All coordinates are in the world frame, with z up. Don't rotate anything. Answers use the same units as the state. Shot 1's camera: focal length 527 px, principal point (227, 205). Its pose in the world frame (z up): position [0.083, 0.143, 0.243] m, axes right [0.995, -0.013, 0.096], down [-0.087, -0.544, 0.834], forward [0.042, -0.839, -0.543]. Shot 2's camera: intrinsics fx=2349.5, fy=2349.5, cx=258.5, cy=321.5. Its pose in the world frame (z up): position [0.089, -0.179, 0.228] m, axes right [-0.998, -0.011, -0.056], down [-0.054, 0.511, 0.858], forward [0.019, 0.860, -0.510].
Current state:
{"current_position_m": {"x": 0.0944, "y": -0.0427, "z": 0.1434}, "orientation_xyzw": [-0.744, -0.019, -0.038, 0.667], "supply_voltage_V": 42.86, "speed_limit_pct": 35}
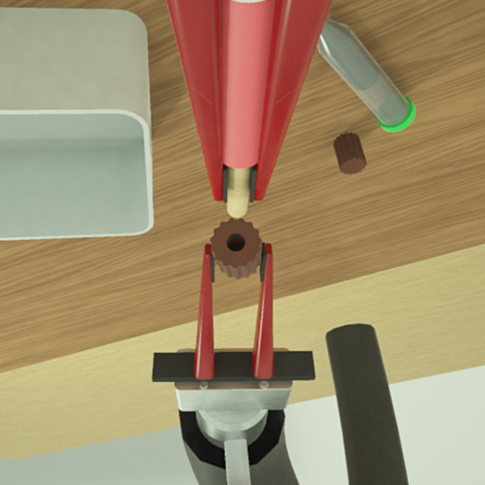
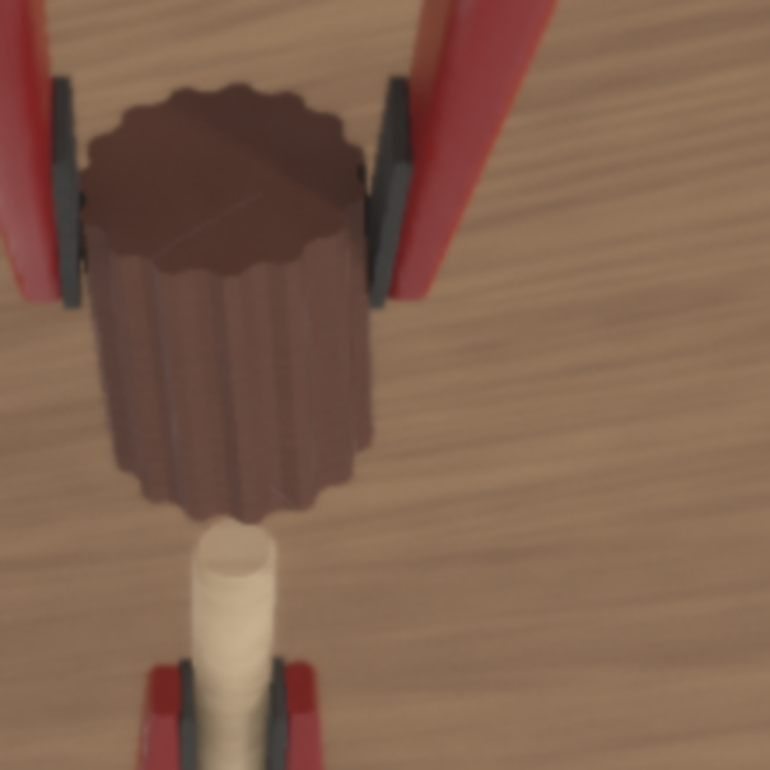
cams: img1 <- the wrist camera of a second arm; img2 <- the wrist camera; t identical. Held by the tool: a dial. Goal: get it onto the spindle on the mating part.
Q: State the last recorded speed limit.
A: 35%
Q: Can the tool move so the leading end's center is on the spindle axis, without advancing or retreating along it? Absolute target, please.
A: {"x": 0.0949, "y": -0.0421, "z": 0.1396}
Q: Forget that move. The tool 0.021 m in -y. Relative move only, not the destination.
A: {"x": 0.0000, "y": -0.0210, "z": 0.0000}
